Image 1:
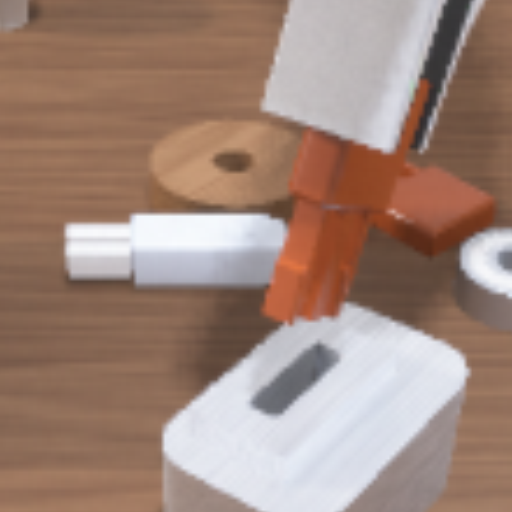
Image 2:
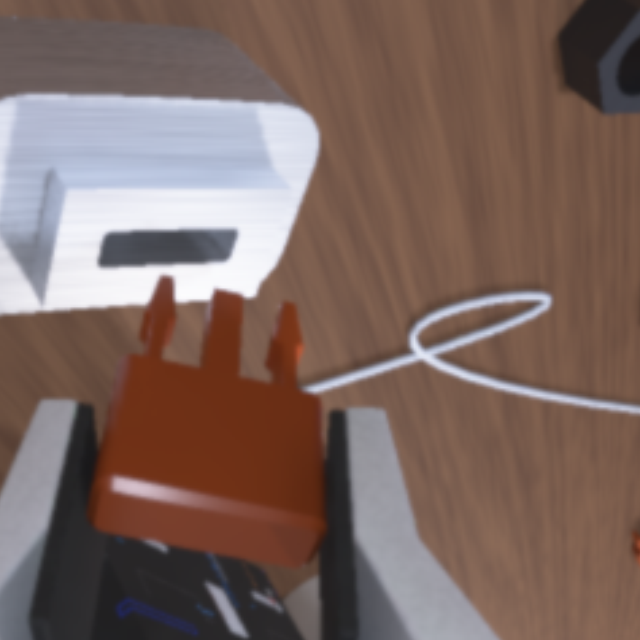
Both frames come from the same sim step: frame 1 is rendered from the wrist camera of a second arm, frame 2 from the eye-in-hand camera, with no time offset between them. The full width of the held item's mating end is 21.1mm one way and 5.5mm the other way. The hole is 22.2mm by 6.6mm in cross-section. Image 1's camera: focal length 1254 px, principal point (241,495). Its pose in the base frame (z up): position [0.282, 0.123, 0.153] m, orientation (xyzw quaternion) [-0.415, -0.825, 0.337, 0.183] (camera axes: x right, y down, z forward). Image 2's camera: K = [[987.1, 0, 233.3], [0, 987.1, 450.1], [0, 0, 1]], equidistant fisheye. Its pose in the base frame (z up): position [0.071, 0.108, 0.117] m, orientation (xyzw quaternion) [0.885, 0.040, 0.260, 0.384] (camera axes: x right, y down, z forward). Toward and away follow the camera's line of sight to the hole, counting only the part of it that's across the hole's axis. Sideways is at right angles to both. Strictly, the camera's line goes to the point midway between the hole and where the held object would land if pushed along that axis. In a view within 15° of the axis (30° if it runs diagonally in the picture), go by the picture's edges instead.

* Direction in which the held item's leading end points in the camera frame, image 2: [0.04, -0.68, 0.73]
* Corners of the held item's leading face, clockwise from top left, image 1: (261,312), (311,308), (338,319), (289,325)
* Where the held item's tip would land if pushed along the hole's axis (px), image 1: (296,385)

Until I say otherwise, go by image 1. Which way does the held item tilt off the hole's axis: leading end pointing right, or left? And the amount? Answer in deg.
Left, 14°

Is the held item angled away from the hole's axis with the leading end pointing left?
Yes
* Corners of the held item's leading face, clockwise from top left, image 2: (160,272), (296,303), (285,334), (152,305)
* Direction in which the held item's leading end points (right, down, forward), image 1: [-0.29, 0.89, 0.34]
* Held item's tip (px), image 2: (224,304)
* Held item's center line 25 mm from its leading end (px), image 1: (349,169)
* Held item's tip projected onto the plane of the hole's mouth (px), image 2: (180,242)
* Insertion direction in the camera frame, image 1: [-0.02, 0.71, 0.71]
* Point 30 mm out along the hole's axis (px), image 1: (306,233)
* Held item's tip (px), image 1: (301,316)

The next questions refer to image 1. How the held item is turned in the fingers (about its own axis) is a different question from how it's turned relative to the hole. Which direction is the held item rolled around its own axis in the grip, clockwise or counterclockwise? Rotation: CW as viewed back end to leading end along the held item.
Clockwise
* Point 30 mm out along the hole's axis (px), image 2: (261,382)
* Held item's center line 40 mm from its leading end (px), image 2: (206,520)
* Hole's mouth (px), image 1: (296,378)

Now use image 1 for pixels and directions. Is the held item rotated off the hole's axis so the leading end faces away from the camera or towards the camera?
Towards

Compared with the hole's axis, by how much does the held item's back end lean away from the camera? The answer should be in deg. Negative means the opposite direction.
+25
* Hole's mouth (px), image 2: (169,247)

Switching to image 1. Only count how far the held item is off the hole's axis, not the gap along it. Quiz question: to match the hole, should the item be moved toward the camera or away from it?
Away from it

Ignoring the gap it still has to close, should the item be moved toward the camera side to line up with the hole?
No

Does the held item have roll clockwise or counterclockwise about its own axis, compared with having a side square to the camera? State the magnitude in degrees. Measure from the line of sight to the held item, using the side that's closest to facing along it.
Clockwise, 24°
